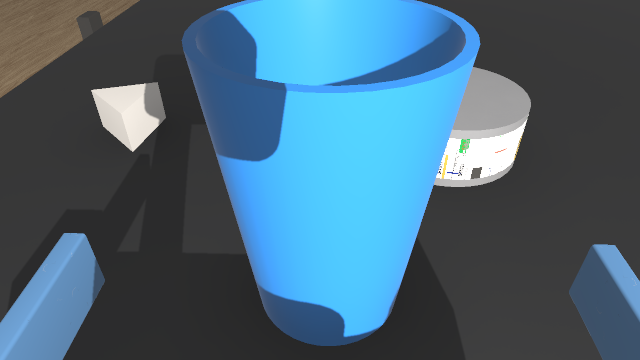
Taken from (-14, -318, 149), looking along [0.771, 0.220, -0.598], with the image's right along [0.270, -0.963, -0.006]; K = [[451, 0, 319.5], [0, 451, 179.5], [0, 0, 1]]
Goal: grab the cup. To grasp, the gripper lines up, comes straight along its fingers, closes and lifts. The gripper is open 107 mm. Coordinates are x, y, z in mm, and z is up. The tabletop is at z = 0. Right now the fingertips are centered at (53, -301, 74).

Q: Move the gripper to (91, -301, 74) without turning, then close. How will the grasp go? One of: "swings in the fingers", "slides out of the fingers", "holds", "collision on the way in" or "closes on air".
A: slides out of the fingers
